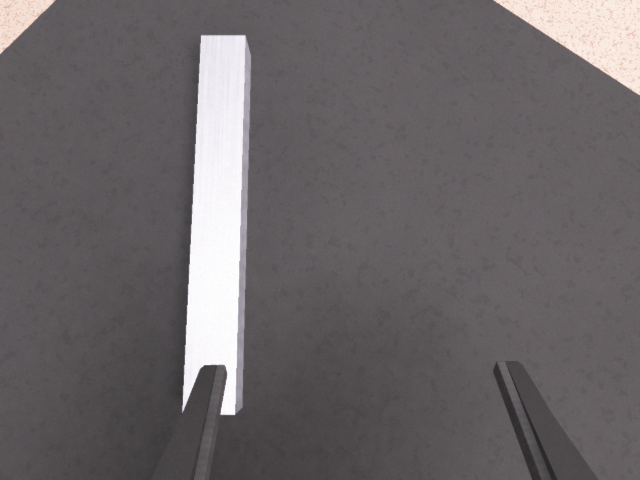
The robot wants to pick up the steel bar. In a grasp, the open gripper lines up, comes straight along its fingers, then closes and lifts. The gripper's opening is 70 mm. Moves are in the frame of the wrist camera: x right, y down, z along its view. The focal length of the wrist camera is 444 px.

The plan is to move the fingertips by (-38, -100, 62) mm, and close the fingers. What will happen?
The fingers miss it, and close on air.

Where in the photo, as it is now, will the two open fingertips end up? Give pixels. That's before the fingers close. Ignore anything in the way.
(164, 75) and (338, 73)
